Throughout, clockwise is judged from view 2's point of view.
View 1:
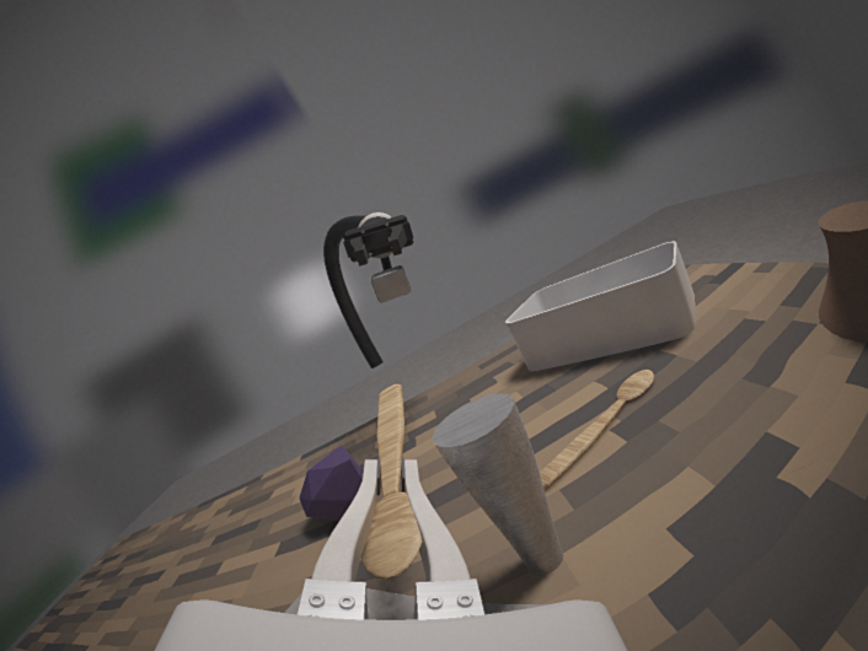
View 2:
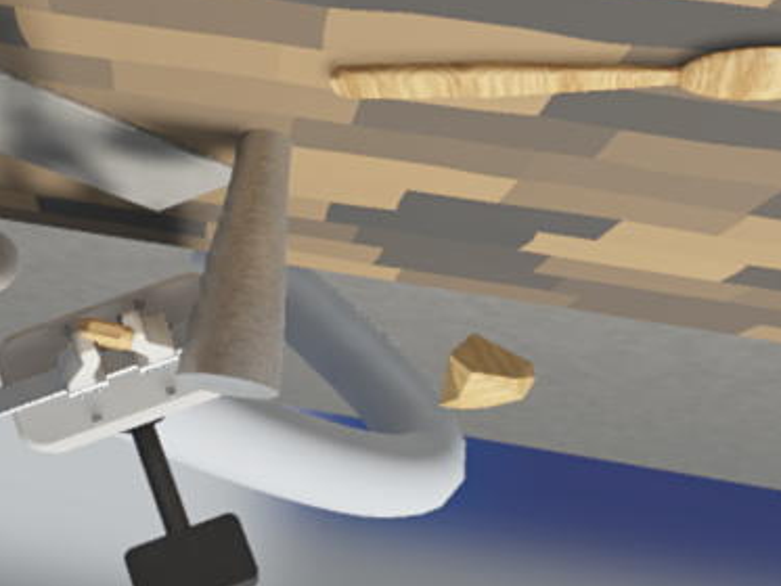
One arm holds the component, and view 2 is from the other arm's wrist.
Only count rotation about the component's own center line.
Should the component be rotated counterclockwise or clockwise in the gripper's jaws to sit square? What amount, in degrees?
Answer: counterclockwise, 32°
